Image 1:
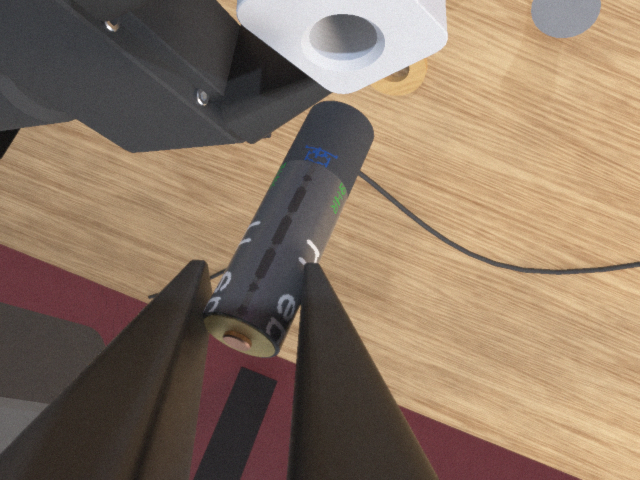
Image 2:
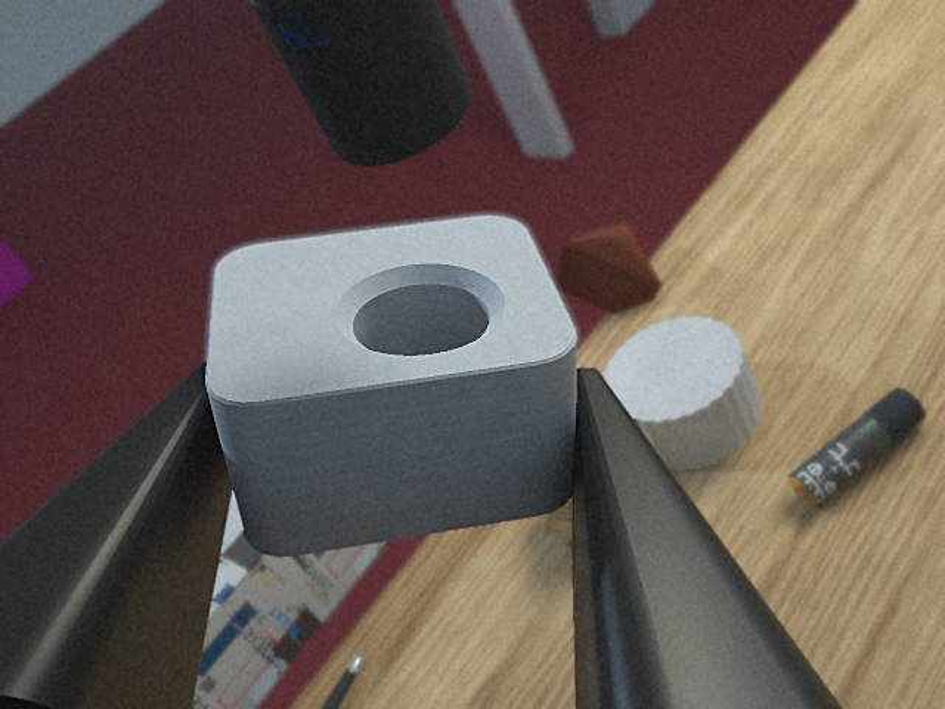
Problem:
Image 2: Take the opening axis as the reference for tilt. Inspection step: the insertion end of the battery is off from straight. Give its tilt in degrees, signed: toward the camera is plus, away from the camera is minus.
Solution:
-11.3°
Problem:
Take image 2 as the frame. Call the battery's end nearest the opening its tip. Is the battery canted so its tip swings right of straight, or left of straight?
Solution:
Right
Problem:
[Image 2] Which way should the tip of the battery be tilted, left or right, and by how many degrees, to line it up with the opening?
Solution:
Left, 17.8 degrees
